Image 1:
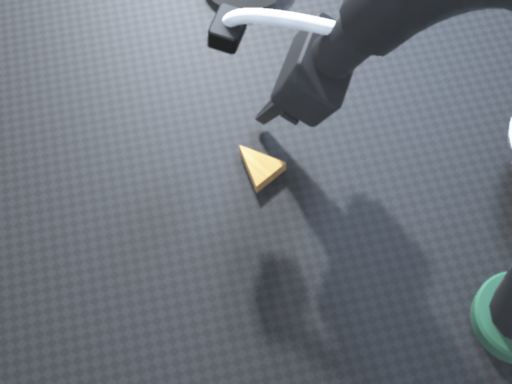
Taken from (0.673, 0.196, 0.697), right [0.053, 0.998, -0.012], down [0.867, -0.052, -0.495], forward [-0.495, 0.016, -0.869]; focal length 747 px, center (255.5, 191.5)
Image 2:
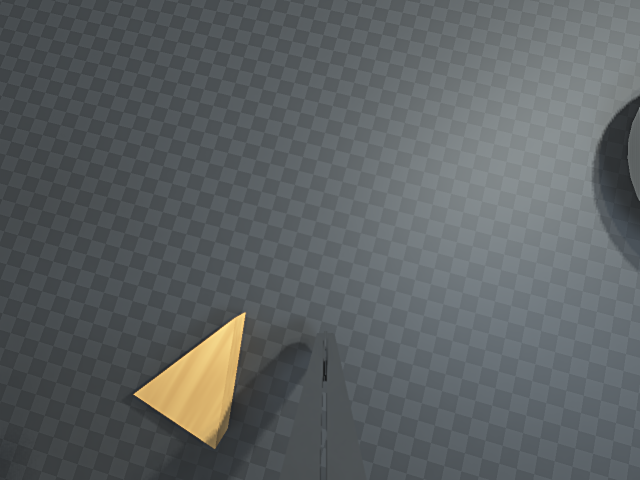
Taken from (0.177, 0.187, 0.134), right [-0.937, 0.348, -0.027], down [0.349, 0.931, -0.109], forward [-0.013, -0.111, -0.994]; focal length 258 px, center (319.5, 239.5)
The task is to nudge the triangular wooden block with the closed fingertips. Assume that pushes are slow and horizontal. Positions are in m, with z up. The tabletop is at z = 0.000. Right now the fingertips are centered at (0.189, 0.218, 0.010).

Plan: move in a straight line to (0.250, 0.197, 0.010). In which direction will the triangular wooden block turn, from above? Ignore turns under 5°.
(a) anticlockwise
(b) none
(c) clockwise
a

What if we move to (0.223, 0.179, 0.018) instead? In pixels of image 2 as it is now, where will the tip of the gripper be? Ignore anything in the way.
(223, 287)

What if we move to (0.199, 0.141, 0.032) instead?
(238, 181)

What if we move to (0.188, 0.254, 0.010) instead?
(355, 418)
